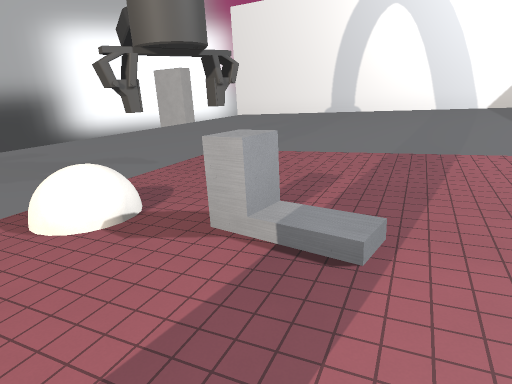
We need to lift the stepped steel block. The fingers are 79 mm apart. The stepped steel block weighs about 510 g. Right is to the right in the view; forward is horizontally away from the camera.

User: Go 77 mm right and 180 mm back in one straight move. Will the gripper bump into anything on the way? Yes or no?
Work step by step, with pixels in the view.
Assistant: Path of the gripper's tip: [178, 109] to [253, 115]
Height above the table: 61 mm to 61 mm
Nothing is in the way.
Answer: No
